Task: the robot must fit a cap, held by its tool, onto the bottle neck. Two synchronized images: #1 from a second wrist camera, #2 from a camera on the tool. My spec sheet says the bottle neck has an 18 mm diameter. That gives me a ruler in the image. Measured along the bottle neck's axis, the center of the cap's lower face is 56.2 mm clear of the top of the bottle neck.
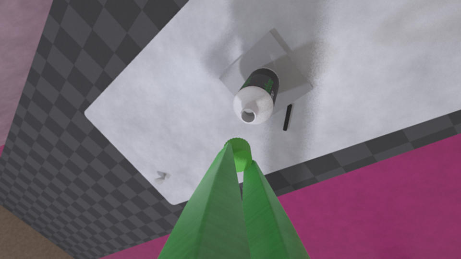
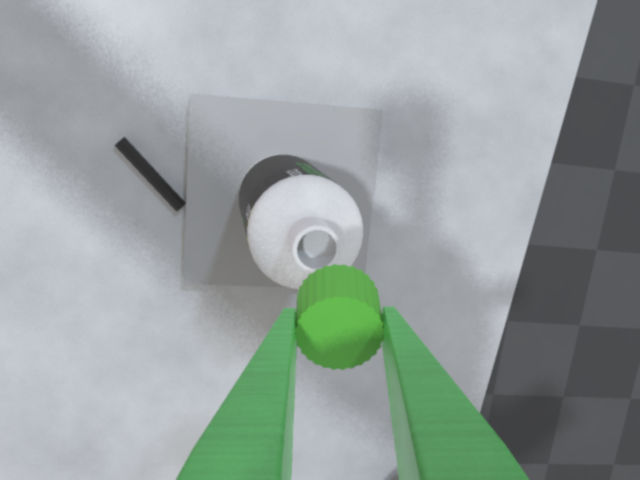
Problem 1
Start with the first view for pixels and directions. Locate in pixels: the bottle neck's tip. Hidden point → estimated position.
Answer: x=247, y=116

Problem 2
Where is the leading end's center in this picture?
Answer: x=236, y=149

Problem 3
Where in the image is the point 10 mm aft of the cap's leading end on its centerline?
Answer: x=237, y=156

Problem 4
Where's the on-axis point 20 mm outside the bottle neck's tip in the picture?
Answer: x=243, y=125

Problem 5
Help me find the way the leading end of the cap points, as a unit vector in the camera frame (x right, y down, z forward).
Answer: [0.00, -0.46, 0.89]

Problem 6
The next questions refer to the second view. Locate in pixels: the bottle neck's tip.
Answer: x=316, y=249

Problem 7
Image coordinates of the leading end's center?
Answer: x=337, y=299

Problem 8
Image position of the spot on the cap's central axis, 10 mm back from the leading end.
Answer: x=338, y=320

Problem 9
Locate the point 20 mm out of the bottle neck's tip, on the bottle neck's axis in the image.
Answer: x=326, y=264

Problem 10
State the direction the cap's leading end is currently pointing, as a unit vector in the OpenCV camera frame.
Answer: [0.00, -0.46, 0.89]

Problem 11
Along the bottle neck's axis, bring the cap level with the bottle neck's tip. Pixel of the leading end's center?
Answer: x=307, y=249

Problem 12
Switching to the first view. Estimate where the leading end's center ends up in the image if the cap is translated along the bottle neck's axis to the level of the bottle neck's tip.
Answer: x=250, y=118

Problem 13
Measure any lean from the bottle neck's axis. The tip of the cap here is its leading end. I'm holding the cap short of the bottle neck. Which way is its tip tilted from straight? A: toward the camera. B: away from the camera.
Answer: B

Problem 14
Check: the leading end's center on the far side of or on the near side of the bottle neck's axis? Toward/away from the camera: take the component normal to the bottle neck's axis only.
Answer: far side

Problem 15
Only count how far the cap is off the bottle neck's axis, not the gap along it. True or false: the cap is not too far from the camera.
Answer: False

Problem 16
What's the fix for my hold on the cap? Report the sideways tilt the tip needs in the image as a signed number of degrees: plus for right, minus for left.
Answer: 14°

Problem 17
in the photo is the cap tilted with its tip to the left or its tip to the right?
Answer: left

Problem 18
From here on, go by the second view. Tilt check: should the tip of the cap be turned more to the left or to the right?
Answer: left
